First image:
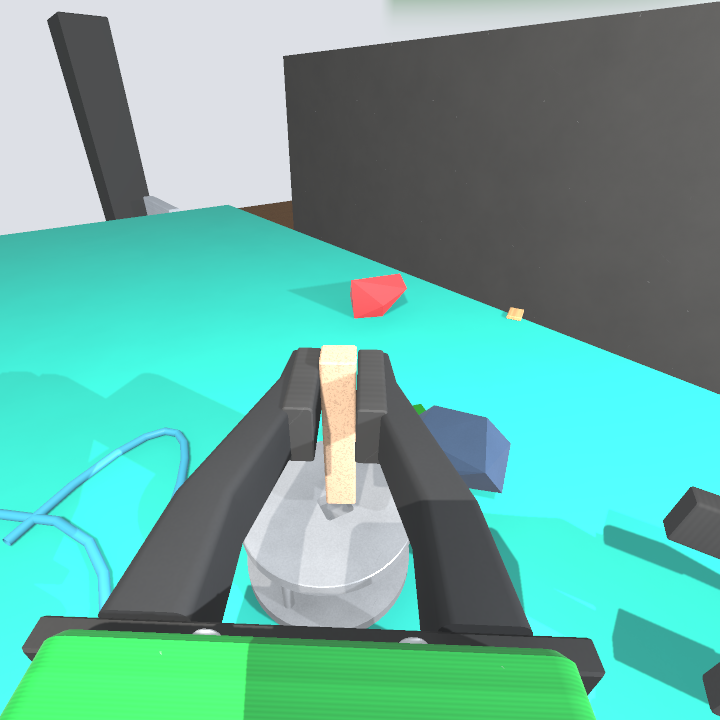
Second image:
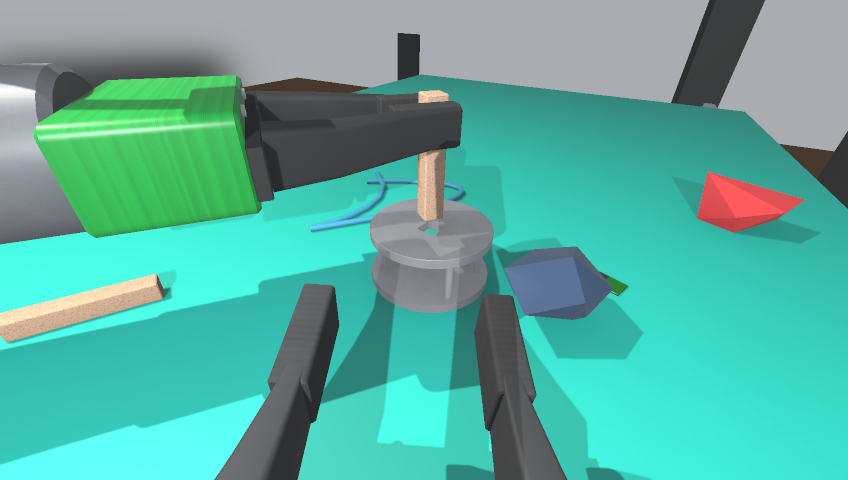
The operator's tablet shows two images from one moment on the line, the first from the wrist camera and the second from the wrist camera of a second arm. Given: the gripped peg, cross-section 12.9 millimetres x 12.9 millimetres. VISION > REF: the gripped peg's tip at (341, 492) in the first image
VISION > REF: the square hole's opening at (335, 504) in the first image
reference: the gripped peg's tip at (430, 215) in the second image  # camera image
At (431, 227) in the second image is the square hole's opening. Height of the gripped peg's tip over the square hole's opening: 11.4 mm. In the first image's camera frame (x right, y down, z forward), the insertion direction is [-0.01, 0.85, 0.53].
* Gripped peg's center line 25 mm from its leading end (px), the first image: (340, 452)
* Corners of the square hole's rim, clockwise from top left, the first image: (315, 499), (341, 488), (355, 509), (328, 521)
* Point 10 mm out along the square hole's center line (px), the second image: (431, 214)
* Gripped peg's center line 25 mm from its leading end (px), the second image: (431, 178)
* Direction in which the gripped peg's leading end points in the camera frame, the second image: [-0.02, 0.85, 0.53]
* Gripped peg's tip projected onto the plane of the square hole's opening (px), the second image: (429, 230)
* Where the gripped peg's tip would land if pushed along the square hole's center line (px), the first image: (341, 509)
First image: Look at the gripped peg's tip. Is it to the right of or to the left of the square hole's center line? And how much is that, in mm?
3.0 mm right
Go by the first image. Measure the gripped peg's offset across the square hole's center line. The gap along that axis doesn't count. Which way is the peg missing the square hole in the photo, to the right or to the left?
It's missing it to the right.
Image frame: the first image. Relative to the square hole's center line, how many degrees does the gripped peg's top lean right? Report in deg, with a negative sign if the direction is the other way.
-1
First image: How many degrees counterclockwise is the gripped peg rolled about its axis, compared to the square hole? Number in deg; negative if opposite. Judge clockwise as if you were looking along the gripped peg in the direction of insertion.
-29
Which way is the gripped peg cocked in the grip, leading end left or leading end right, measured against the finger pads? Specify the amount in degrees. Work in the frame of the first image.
1° right
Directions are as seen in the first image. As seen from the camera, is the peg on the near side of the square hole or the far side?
near
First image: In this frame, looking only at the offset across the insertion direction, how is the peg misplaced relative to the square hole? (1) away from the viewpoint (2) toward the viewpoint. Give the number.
2
